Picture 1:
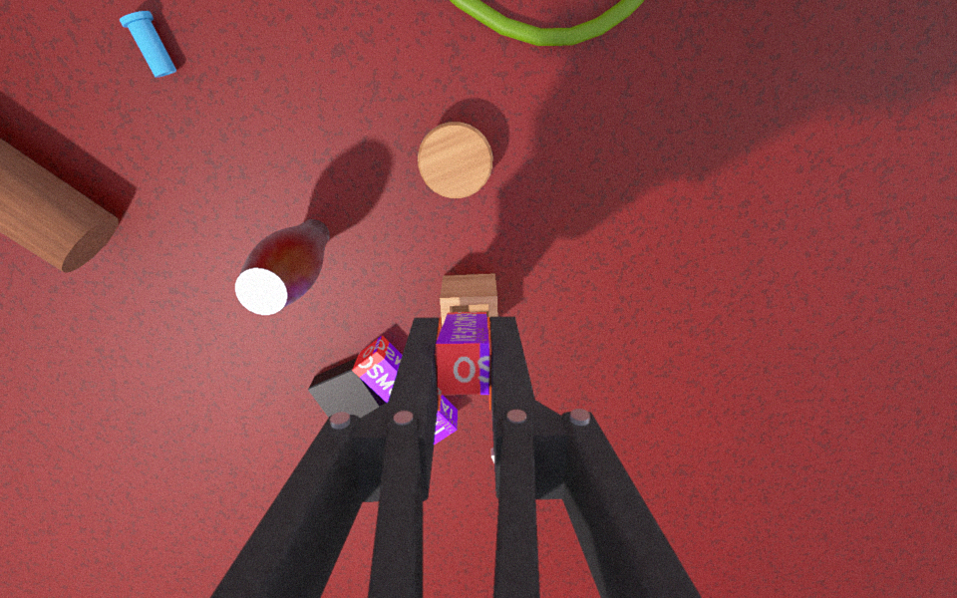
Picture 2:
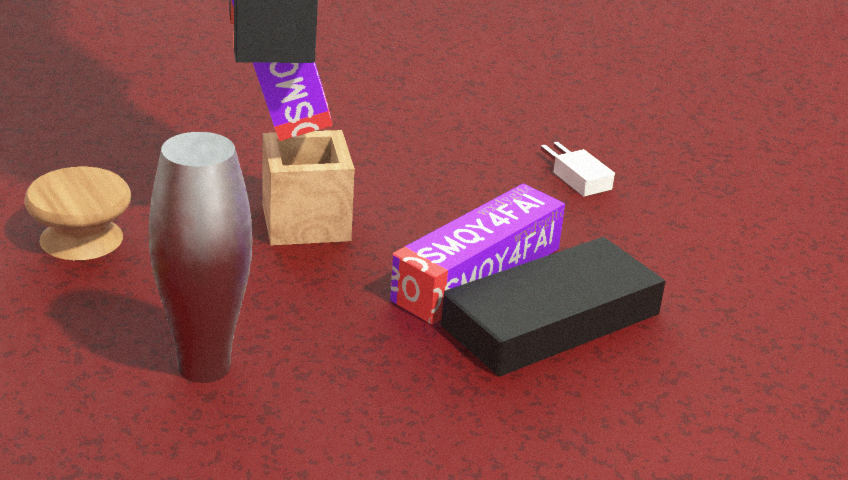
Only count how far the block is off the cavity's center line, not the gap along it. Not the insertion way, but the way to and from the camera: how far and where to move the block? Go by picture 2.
1.1 mm farther from the camera

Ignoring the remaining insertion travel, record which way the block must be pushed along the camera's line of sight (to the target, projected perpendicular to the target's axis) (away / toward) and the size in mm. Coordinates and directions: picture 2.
Away, 1.1 mm

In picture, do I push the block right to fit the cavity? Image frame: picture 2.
Yes

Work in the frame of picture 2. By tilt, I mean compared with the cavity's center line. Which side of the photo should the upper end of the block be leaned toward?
The right.

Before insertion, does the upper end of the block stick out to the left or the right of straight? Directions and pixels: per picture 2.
left

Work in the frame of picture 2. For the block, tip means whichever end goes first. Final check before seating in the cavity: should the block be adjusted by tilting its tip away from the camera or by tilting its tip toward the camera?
It should be adjusted by tilting its tip 2° toward the camera.

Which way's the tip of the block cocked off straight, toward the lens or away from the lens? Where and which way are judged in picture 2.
Away

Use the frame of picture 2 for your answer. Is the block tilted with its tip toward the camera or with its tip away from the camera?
It's tilted 2° with its tip away from the camera.
